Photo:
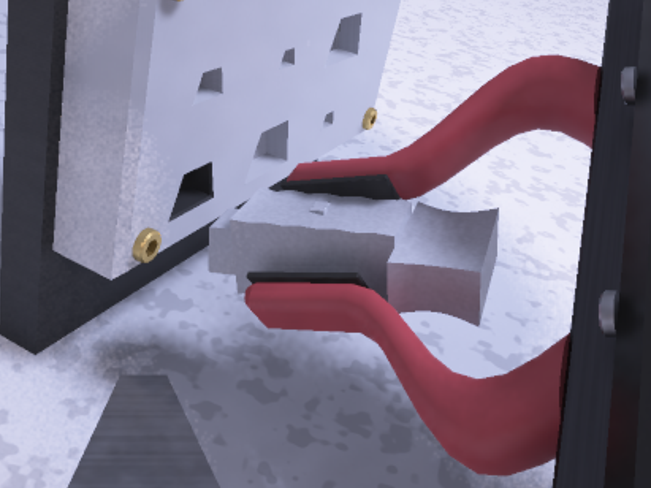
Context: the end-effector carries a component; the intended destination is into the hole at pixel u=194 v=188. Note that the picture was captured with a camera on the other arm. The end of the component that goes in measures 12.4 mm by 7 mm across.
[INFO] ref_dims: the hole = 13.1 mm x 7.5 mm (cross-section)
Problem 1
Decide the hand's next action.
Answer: Tilt the component's rear end 17 degrees toward the bottom of the picture, pivoting on its tip. Twist it 3 degrees clockwise, as seen from its rear end. Move the component 5.7 mm toward the top of the picture and 4.9 mm away from the viewer. Then guide it straight in.
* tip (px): (220, 236)
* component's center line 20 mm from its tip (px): (335, 247)
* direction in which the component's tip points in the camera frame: [-0.93, -0.08, 0.36]
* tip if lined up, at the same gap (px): (245, 210)
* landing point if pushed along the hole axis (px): (169, 213)
